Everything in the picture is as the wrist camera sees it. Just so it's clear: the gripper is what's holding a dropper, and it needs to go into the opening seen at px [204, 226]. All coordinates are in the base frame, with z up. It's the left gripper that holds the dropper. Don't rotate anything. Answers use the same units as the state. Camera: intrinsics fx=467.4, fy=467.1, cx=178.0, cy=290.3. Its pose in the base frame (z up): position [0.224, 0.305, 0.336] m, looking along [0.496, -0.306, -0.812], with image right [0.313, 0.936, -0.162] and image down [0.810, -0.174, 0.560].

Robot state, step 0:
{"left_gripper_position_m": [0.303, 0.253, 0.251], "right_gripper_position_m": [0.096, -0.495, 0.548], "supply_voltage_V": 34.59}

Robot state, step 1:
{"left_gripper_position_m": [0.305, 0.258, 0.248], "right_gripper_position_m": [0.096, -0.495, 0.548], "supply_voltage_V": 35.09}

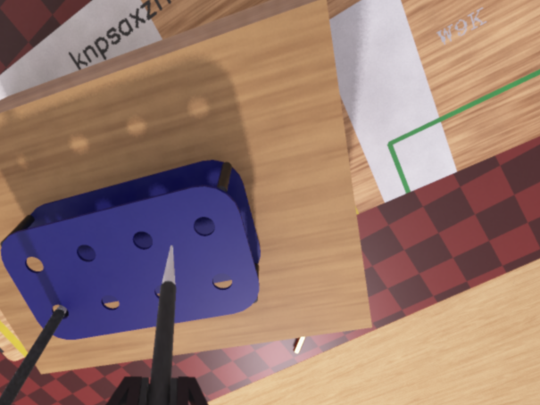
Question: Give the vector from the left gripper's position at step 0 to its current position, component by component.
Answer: [0.002, 0.005, -0.003]
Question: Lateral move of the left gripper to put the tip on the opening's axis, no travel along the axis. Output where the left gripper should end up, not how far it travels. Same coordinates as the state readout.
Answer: [0.307, 0.270, 0.248]
